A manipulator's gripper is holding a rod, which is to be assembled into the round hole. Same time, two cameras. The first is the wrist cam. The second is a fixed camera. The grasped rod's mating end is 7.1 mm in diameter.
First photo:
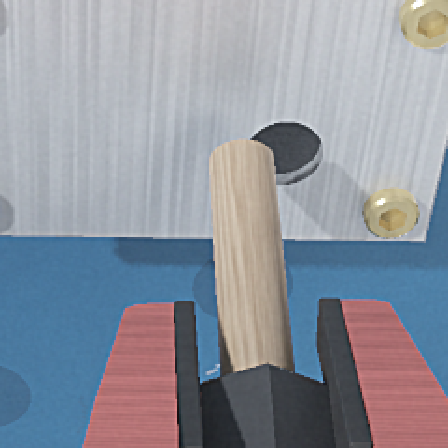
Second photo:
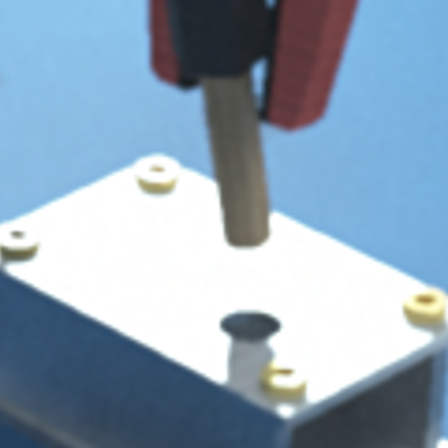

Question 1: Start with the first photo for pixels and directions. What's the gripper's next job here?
Swing the rod's tail end 3° to the right and 11° toward the viewer, pivoting on its leading end. Move the rod 4.9 mm to the right and 6.8 mm away from the viewer. Then guide it straight in.

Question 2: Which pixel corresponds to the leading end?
[241, 161]

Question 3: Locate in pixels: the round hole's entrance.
[284, 154]

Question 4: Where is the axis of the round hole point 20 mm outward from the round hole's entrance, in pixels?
[305, 268]

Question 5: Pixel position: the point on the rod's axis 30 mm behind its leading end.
[259, 402]

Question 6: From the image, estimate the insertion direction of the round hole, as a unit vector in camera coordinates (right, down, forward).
[-0.05, -0.61, 0.79]

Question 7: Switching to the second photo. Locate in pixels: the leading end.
[247, 236]

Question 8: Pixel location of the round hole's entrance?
[250, 324]

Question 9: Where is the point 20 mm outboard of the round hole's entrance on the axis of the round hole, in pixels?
[256, 192]

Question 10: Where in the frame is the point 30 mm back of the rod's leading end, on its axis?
[223, 51]

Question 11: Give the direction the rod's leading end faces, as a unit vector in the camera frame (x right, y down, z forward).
[0.16, 0.68, 0.72]

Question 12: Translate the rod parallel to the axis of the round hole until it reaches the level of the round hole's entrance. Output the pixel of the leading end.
[245, 293]

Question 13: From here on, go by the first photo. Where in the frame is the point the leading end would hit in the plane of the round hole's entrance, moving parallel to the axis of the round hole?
[235, 114]

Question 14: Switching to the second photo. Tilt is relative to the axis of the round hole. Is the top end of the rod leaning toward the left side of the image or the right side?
Left side

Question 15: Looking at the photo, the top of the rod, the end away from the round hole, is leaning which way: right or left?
left

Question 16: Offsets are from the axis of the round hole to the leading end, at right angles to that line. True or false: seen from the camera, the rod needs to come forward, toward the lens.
True

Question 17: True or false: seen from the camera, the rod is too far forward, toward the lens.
False
